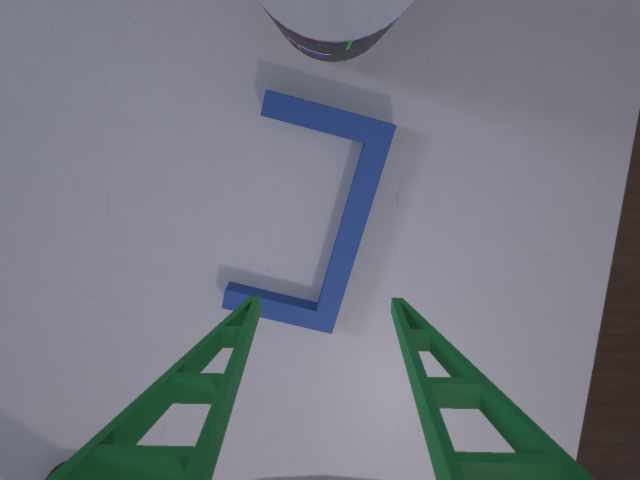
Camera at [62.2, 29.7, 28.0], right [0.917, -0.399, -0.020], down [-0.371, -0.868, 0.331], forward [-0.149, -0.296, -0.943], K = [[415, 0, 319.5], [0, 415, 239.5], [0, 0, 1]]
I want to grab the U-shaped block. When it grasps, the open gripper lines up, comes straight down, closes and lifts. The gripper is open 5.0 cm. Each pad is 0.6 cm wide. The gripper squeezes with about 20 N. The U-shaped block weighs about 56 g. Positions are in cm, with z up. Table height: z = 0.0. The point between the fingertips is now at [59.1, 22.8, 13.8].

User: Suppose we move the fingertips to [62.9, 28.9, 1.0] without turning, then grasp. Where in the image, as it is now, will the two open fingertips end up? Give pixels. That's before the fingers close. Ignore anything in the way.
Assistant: [303, 102] and [384, 103]

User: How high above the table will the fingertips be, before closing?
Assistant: 1.0 cm

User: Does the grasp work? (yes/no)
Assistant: no
